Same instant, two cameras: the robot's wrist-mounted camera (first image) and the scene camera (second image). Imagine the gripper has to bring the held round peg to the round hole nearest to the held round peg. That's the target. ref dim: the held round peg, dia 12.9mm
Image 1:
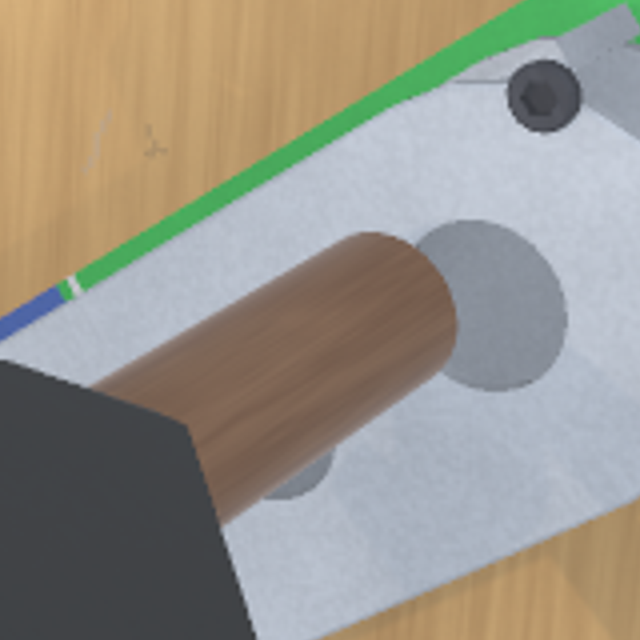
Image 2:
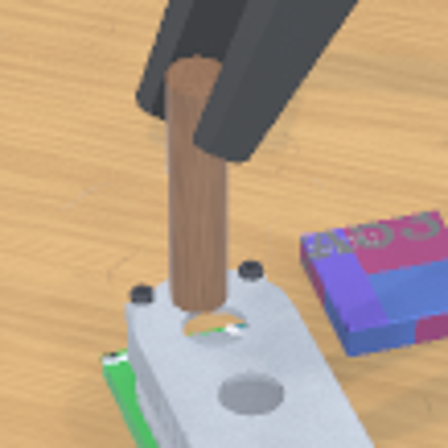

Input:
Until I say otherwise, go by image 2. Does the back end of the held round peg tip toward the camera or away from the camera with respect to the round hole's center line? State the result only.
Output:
toward
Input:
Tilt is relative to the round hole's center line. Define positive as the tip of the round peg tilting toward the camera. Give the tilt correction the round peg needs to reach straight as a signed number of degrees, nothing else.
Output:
4
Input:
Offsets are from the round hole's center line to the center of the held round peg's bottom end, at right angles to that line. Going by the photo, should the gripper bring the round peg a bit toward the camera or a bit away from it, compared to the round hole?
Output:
A bit away from the camera, 2.7 mm.
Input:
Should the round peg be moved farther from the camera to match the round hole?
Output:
Yes
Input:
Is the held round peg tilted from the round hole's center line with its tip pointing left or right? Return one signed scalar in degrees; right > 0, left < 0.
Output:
-1
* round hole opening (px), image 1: (481, 306)
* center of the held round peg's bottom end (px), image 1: (383, 310)
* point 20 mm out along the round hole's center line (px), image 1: (375, 382)
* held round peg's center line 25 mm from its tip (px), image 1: (211, 420)
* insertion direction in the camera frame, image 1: [0.56, -0.18, 0.80]
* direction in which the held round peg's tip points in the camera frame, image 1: [0.61, -0.21, 0.76]
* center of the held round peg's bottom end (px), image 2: (198, 293)
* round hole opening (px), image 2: (214, 325)
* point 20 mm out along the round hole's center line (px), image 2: (213, 252)
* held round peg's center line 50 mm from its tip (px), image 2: (197, 110)
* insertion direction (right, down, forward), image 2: [0.02, 0.68, 0.73]
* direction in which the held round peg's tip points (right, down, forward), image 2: [0.00, 0.63, 0.78]
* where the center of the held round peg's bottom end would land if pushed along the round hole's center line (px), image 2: (200, 333)
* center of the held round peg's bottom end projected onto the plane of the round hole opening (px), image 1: (441, 271)
